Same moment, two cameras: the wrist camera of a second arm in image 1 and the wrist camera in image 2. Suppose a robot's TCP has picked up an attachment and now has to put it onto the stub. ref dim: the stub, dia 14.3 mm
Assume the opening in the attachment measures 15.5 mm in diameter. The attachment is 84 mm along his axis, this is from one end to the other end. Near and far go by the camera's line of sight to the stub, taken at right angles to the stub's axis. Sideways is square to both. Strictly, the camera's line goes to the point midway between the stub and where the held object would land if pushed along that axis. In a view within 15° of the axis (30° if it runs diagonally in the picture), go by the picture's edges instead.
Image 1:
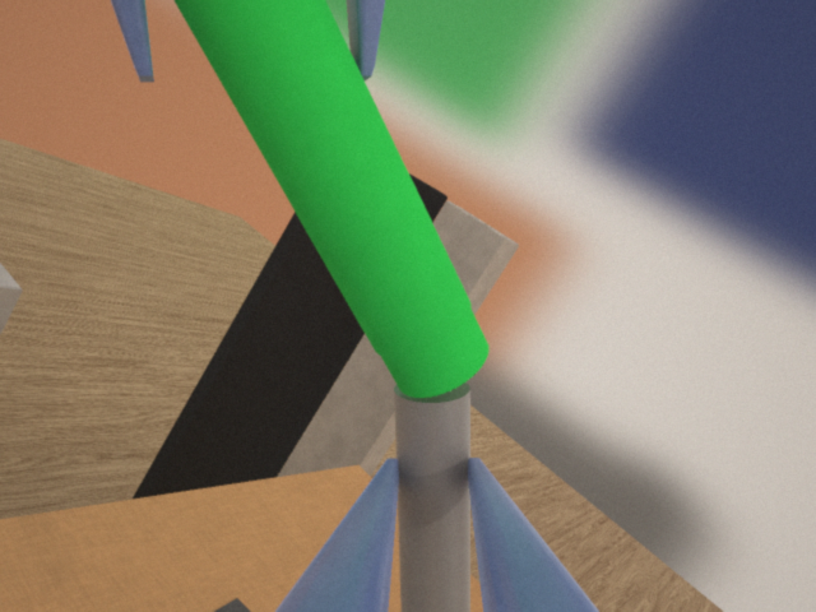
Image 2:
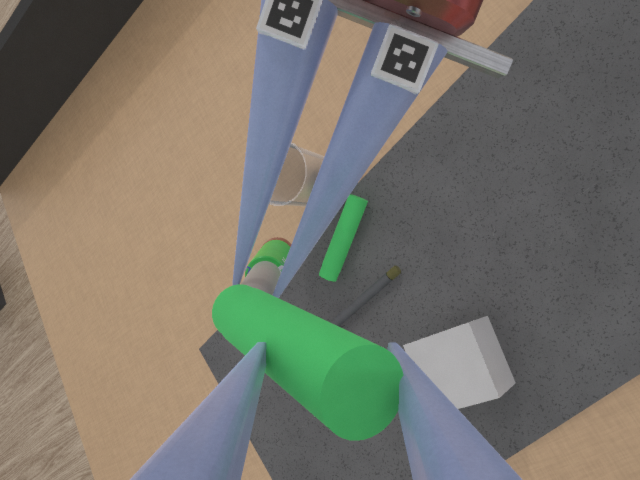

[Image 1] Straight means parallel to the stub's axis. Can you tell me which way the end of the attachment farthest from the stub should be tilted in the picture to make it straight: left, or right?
Right
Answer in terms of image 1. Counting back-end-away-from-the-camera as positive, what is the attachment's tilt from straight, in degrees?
-13.5 degrees
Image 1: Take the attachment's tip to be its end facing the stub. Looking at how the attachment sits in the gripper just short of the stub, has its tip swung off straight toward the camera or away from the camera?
Its tip has swung 13.5° away from the camera.
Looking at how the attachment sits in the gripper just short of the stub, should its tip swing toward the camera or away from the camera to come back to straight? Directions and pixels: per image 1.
Its tip should swing 13.5° toward the camera.
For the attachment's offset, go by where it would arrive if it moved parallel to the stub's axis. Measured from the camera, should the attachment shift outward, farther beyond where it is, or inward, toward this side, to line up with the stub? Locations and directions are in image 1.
Outward
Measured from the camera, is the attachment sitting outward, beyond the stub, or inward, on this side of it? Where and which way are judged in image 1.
Inward
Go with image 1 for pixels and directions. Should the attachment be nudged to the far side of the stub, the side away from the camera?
Yes
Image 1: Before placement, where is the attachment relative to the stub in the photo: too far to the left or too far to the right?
It's too far to the right.
